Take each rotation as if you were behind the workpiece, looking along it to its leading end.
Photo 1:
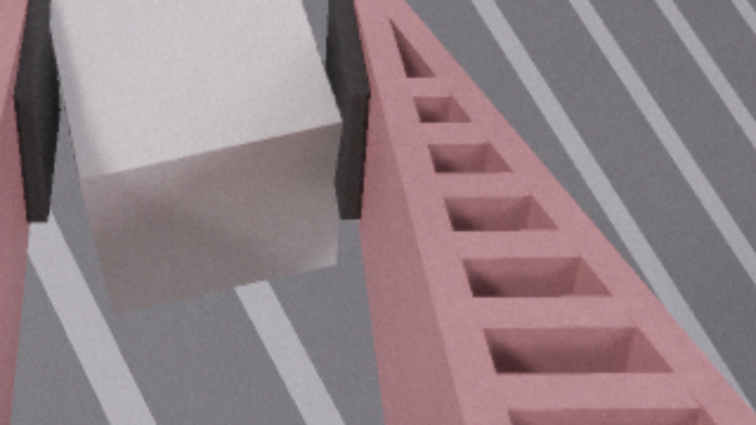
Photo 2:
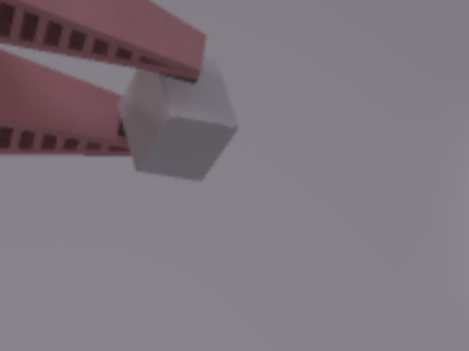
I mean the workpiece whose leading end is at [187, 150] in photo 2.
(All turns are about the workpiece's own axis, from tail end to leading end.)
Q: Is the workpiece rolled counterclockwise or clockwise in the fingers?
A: counterclockwise

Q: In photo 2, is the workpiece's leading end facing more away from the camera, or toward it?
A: toward

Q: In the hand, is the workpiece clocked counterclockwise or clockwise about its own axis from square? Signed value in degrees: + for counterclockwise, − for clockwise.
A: 12
